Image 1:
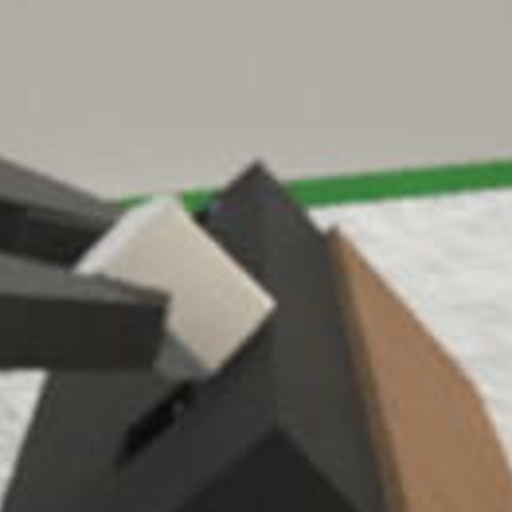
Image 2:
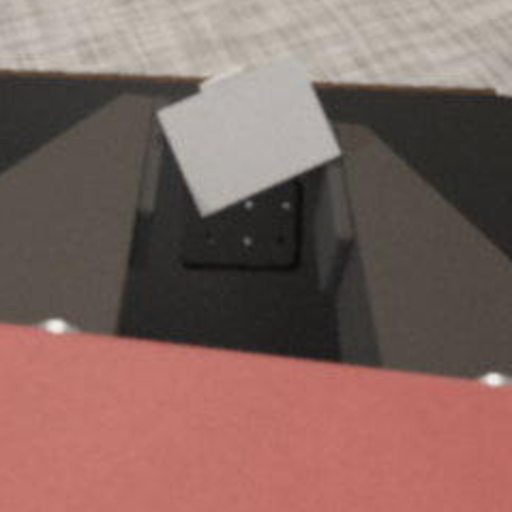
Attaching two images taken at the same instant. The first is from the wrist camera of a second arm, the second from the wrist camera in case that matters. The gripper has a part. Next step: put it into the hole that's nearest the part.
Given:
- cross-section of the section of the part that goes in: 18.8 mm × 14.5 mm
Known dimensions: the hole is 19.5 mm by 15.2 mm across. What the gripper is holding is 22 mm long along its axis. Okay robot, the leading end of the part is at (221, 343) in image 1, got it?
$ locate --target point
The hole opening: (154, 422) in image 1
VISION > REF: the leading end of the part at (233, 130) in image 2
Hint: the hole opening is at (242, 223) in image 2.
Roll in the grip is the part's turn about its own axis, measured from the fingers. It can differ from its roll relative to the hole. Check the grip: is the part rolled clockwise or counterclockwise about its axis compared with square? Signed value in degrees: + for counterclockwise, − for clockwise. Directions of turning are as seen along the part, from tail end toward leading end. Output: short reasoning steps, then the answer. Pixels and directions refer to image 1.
Across its leading end, its midline runs from (188, 380) to (254, 308)
Square in the fingers, that would run from (185, 375) to (258, 312)
So it's rolled about 31° counterclockwise
=> 31
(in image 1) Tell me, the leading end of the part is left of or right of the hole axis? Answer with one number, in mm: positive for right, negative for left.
14.8
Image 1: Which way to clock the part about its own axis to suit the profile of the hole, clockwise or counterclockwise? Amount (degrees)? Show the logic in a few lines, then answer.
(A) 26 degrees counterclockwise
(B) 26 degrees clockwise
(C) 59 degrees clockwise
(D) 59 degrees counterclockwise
Across its leading end, its midline runs from (188, 380) to (254, 308)
Matched to the hole, that would run from (185, 376) to (258, 310)
So it's rolled about 26° counterclockwise
=> B
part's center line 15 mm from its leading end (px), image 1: (149, 271)
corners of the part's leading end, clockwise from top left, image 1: (232, 311), (276, 304), (209, 378), (169, 381)
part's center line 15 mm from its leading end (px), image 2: (244, 132)
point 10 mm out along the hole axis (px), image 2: (248, 229)
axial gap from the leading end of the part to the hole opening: 2.0 mm
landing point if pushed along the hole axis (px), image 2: (232, 131)
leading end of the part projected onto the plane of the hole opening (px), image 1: (230, 353)
